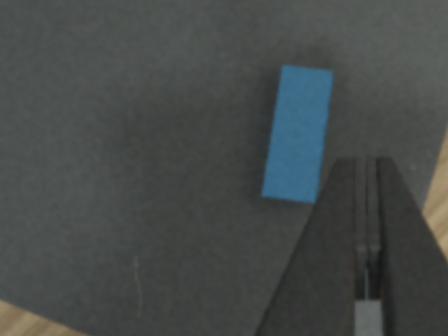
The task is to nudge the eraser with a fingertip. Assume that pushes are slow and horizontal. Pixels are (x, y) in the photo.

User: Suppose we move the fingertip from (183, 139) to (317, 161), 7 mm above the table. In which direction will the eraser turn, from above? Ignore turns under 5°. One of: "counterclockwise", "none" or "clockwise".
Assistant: counterclockwise
